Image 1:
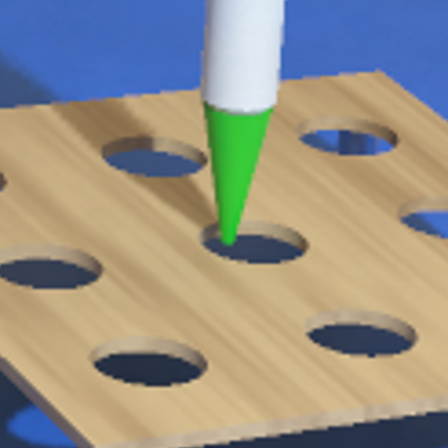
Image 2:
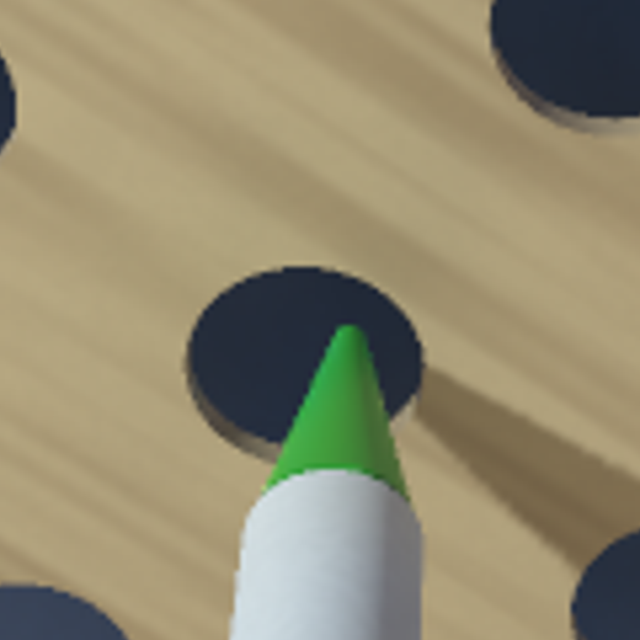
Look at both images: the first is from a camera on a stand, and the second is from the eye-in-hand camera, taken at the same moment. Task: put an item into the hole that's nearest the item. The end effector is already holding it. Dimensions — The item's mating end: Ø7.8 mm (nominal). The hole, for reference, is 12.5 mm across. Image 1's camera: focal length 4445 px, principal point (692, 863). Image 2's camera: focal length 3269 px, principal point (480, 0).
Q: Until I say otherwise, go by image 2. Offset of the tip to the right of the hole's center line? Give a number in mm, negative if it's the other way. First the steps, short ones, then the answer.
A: Tip at (349, 338), hole at (305, 368)
Gap along the axis ≈ 0.2 mm
Pushed straight in, it lands at (350, 337)
Its miss has a component of 41.6 px to the right
Scale that way ≈ 19.33 px/mm
Offset = 41.6 / 19.33 = 2.2 mm
Answer: 2.2
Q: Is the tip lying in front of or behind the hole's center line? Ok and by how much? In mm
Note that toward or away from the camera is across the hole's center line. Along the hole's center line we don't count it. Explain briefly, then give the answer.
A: Image 2: tip at (349, 338), hole at (305, 368)
Image 1: tip at (227, 240), hole at (253, 241)
Let g be the gap along the axis, d the offset away from image 2's camera, and s the offset to the right in image 2
s ≈ 2.2 mm
In image 2 it looks -1.8 mm out along the axis: 0.56 g + 0.83 d - 0.01 s = -1.8
In image 1 it looks -0.2 mm out along the axis: 0.92 g + 0.34 d + 0.19 s = -0.2
Solving: g = 0.2 mm, d = -2.2 mm
Answer: in front, 2.2 mm
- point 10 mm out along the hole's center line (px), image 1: (260, 159)
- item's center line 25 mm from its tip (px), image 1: (243, 32)
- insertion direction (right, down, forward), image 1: [-0.12, 0.85, 0.51]
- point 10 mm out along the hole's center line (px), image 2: (293, 482)
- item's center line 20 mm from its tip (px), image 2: (330, 577)
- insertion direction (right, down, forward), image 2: [0.01, -0.46, 0.89]
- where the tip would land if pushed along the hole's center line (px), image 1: (227, 242)
